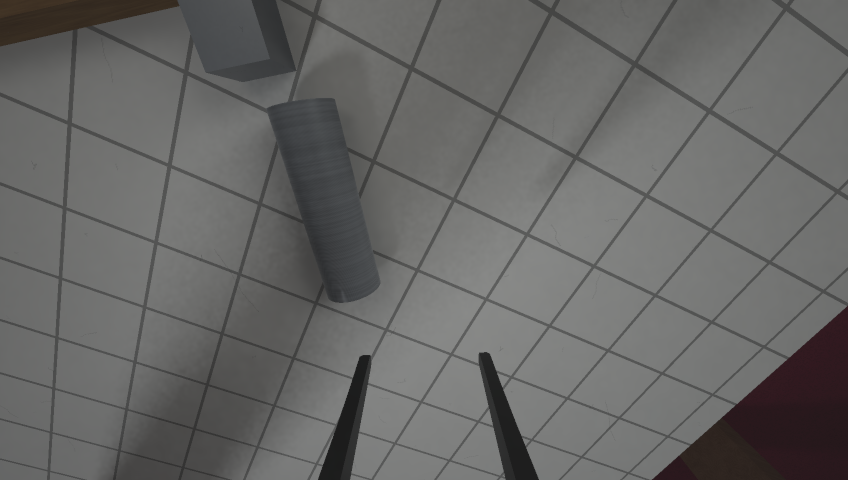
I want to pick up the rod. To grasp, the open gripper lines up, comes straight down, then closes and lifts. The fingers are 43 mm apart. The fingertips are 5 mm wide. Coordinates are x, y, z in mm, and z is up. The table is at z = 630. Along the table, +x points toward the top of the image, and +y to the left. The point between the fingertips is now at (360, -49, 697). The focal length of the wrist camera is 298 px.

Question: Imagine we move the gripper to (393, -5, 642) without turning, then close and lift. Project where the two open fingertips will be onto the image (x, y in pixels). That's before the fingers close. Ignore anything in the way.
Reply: (300, 234) and (381, 232)

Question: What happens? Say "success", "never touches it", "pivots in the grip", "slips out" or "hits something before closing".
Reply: success
